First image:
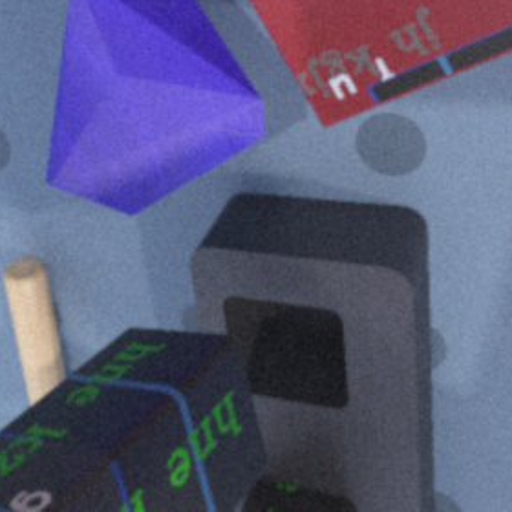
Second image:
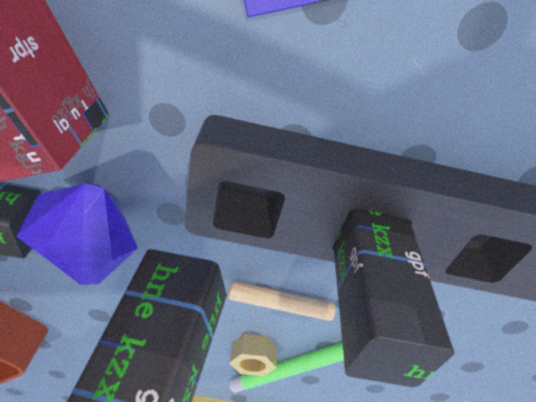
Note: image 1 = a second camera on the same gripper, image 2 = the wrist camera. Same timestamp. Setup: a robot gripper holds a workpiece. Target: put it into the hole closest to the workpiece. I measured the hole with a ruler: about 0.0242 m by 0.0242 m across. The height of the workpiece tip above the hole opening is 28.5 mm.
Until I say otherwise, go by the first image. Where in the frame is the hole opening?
[285, 353]

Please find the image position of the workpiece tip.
[194, 396]

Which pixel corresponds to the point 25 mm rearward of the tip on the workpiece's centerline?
[87, 505]

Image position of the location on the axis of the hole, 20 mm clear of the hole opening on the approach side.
[252, 432]

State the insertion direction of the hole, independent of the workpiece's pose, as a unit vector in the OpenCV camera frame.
[0.32, -0.38, 0.87]

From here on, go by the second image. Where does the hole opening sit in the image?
[247, 211]

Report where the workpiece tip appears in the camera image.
[188, 273]

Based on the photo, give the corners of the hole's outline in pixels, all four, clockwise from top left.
[219, 179], [287, 193], [272, 239], [211, 227]

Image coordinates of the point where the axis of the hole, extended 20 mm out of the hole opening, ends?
[240, 251]

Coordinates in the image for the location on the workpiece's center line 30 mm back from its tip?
[147, 371]

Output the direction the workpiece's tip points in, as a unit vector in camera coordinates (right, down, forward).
[0.23, -0.74, 0.63]

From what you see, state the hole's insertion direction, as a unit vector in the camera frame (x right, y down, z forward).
[0.07, -0.64, 0.77]

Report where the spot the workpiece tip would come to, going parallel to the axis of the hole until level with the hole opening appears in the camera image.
[206, 214]

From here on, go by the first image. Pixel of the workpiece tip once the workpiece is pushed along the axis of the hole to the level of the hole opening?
[251, 287]

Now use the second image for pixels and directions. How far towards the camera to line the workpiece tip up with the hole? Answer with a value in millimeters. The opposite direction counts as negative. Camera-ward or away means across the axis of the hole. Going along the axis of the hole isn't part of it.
5.9

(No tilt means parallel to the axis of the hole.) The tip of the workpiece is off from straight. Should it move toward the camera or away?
away

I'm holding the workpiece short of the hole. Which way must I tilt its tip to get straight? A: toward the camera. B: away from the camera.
B

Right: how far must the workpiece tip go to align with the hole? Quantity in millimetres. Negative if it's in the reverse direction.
14.6

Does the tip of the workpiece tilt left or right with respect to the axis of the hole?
Right

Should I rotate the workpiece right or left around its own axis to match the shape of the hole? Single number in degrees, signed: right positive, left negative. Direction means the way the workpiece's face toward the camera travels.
12

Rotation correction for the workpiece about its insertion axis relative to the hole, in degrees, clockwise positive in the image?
+12

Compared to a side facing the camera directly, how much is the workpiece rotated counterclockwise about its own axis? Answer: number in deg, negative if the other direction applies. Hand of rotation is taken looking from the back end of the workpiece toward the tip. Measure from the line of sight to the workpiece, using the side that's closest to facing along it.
22
